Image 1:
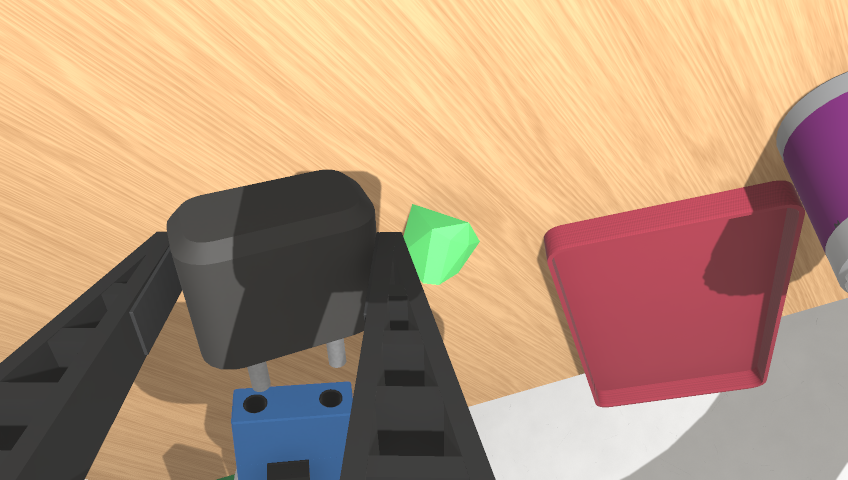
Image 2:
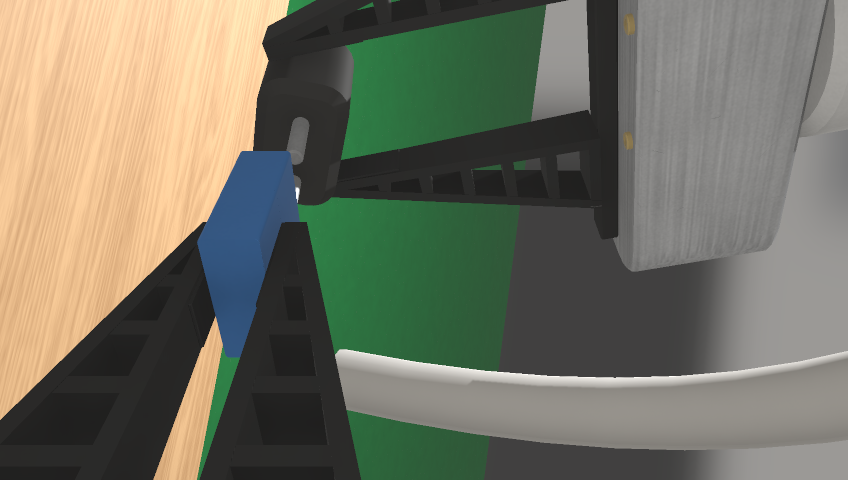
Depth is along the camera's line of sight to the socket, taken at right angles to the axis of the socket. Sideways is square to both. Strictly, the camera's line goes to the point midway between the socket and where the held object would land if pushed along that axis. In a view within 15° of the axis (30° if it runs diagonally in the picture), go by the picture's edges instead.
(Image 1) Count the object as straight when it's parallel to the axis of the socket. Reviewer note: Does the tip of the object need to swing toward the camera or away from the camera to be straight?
The tip needs to swing 2.1° away from the camera.
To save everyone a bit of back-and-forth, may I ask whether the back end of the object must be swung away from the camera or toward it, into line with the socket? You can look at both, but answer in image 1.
Toward
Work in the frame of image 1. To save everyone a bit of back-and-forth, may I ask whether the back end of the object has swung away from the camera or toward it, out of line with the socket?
Away
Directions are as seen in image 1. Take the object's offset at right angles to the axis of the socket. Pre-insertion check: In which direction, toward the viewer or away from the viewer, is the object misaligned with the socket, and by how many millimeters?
Toward the viewer, 2 mm
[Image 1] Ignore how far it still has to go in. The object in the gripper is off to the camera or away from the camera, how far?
To the camera, 2 mm.
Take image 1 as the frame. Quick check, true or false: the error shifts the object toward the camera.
True
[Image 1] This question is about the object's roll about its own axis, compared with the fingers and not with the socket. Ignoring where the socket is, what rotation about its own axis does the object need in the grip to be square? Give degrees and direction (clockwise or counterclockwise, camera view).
25.0° clockwise
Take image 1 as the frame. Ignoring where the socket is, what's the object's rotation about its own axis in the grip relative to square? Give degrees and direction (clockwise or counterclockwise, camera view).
25.0° counterclockwise
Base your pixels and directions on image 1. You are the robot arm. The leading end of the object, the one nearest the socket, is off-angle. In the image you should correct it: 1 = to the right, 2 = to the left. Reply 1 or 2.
2
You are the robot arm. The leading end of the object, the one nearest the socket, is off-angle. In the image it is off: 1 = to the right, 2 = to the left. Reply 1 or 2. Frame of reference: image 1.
1
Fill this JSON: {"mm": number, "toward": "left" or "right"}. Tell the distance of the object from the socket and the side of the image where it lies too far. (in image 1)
{"mm": 2, "toward": "right"}
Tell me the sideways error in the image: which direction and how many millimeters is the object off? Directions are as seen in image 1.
Right, 2 mm
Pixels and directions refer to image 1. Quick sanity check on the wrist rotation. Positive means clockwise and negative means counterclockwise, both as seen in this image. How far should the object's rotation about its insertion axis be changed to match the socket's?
13.4°
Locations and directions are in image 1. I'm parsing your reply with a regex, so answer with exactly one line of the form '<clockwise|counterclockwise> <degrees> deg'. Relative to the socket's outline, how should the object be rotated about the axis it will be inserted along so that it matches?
clockwise 13.4 deg
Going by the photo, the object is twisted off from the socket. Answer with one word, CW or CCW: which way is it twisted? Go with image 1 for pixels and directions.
CCW
